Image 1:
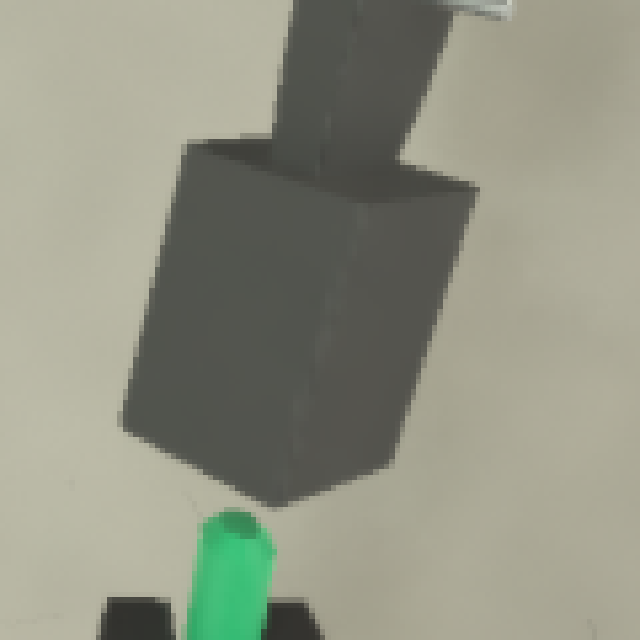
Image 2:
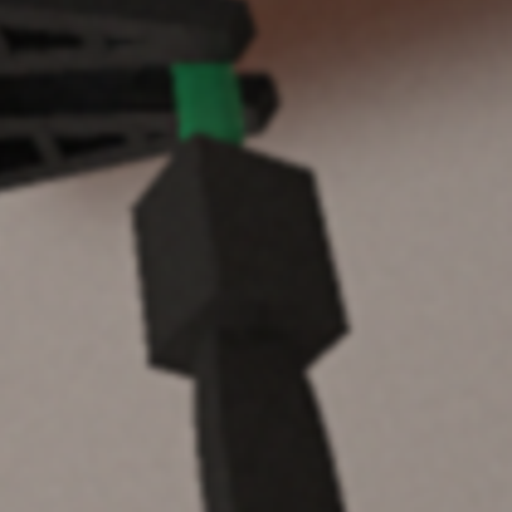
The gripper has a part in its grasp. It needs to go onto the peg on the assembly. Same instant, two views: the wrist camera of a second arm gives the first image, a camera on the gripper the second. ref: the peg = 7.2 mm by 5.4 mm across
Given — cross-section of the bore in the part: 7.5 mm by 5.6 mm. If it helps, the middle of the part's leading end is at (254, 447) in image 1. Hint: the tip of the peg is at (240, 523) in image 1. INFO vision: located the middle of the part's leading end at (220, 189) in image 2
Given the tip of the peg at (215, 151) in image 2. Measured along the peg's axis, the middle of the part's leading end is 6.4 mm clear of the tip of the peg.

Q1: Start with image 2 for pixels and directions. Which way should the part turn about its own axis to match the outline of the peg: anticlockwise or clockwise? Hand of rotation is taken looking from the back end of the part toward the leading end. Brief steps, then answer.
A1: Across its leading end, its midline runs from (158, 170) to (280, 208)
Matched to the peg, that would run from (150, 206) to (293, 172)
So it's rolled about 43° clockwise
Answer: anticlockwise

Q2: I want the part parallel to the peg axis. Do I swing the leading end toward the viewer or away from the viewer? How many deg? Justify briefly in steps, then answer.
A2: Leading end at (220, 189)
30 mm back along its center line: (259, 417)
If it were straight, that would be at (250, 401)
The difference has a component of 18.5 px away from the viewer
At about 6.32 px/mm, that's 18.5 / 6.32 = 2.9 mm
Its back end leans asin(2.9 / 30) = 6° that way, so its leading end points toward the viewer
Answer: away, 6 degrees

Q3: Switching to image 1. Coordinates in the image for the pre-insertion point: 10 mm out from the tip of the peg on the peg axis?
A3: (260, 403)

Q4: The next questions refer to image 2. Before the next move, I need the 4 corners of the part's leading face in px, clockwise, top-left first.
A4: (192, 127), (318, 168), (245, 245), (126, 210)

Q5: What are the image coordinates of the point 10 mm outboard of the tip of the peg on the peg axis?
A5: (223, 211)

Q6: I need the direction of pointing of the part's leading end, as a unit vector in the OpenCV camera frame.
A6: [0.01, -0.80, 0.60]

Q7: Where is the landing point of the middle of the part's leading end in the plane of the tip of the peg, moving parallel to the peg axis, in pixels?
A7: (215, 151)

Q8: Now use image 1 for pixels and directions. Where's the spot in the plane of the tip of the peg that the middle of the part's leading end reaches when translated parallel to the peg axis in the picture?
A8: (241, 523)
